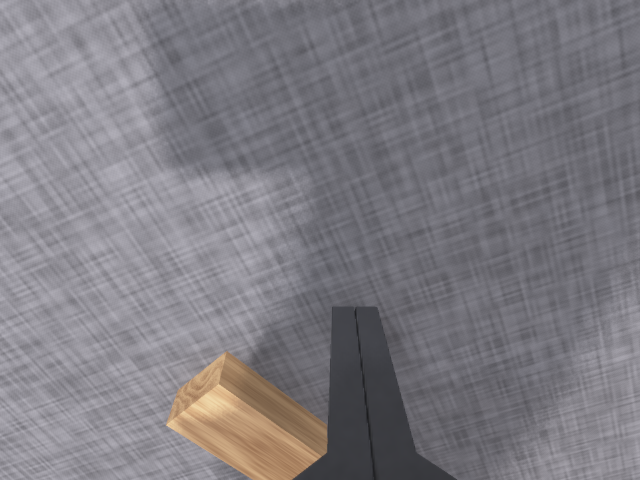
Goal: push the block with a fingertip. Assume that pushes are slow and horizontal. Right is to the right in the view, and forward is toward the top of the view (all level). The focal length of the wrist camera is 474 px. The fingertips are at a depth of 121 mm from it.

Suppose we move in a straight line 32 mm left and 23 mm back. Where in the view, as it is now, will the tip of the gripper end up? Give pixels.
[235, 408]

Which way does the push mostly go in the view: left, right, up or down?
left

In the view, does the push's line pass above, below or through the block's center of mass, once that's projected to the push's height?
Above it

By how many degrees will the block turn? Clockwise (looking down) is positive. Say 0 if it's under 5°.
-39
